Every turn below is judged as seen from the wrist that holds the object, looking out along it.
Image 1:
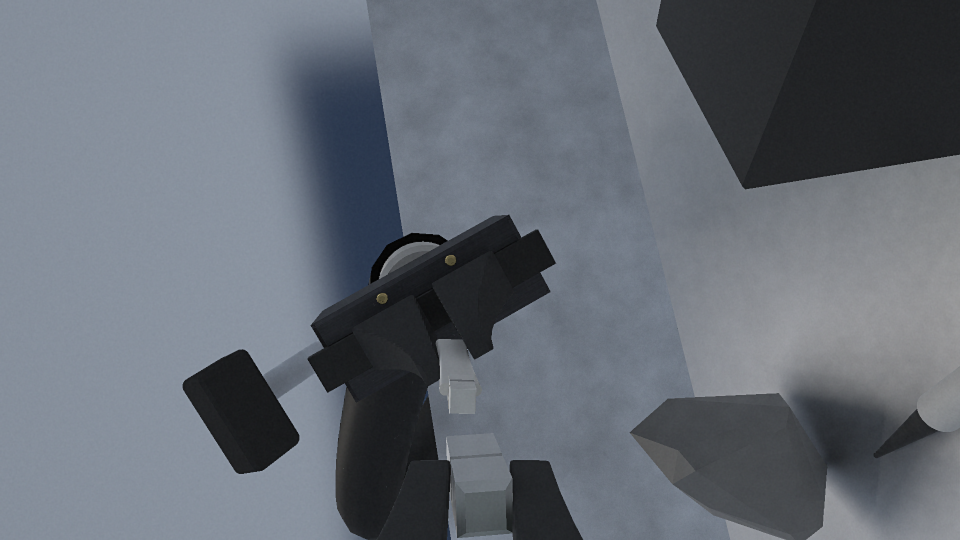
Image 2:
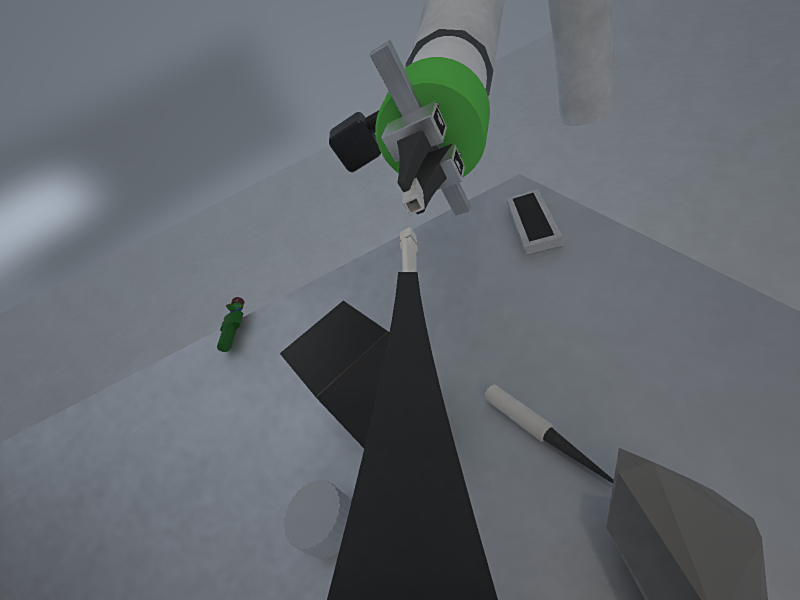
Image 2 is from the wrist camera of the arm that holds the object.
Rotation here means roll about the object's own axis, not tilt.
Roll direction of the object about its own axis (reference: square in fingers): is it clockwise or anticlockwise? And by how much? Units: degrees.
anticlockwise, 31.7°
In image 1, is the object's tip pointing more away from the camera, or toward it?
toward
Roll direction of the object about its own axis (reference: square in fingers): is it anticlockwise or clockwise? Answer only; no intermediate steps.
anticlockwise
